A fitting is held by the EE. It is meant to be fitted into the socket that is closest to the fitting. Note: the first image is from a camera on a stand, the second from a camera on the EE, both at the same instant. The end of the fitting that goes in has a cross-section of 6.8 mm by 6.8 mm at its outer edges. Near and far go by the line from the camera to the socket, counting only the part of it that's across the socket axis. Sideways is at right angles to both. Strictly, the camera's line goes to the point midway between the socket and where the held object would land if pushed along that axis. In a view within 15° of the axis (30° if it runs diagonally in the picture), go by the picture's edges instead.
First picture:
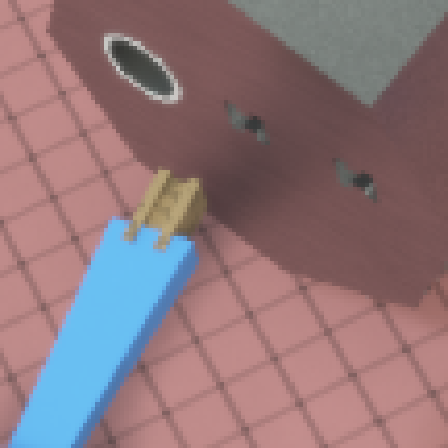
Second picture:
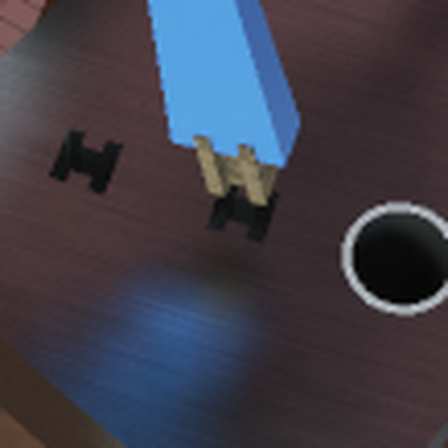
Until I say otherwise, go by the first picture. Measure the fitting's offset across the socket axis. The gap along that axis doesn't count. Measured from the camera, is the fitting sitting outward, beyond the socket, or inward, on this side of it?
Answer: Inward
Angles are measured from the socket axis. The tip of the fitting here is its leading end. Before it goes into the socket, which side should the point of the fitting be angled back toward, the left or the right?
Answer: It should be angled back toward the right.
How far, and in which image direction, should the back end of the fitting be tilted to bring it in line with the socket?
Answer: 10.9° to the left
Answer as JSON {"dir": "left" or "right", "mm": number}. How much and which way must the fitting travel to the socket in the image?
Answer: {"dir": "right", "mm": 1.1}
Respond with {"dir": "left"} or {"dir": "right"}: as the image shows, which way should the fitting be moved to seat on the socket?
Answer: {"dir": "right"}
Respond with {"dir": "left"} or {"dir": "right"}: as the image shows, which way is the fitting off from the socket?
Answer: {"dir": "left"}
